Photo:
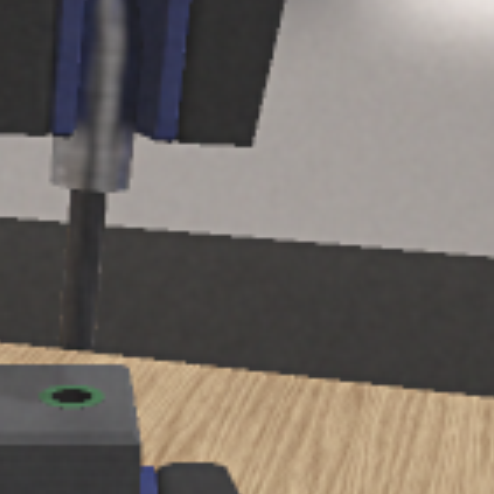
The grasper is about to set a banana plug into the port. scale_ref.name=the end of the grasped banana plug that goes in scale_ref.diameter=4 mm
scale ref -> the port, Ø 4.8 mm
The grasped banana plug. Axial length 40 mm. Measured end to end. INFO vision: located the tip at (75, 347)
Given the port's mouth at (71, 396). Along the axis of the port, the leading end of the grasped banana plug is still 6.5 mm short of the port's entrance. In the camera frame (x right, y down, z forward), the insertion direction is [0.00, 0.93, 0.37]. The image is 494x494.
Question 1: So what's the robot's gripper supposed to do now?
Swing the banana plug's back end 4 degrees to the left and 3 degrees nearer to the camera, pivoting on its tip. Shift the banana plug 1.9 mm further from the camera. Then push it straight in.
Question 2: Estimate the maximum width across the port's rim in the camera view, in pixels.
41 px
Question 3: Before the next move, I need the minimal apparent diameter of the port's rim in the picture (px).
15 px
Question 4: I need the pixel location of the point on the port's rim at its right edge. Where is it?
(92, 396)
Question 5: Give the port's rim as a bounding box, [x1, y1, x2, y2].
[51, 389, 92, 403]
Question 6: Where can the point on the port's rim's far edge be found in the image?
(71, 389)
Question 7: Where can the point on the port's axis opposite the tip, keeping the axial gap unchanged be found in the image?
(71, 342)
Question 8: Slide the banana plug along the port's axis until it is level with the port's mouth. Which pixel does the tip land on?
(75, 402)
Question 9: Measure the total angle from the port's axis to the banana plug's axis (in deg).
5 degrees
